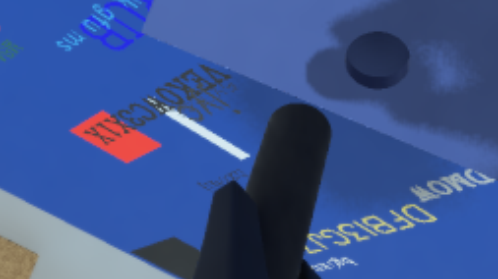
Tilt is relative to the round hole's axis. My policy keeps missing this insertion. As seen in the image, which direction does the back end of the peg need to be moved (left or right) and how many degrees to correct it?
Right, 3.4 degrees
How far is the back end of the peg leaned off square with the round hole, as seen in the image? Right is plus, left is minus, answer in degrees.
-3.4°
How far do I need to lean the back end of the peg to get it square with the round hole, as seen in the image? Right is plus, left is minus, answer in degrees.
3.4°
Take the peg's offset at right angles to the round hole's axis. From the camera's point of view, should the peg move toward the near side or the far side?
Toward the near side.
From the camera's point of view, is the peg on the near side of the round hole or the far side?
The far side.
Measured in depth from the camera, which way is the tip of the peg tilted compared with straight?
Away from the camera
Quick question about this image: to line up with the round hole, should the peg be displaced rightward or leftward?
It should be displaced rightward.
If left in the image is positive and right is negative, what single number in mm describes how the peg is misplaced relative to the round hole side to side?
+14 mm
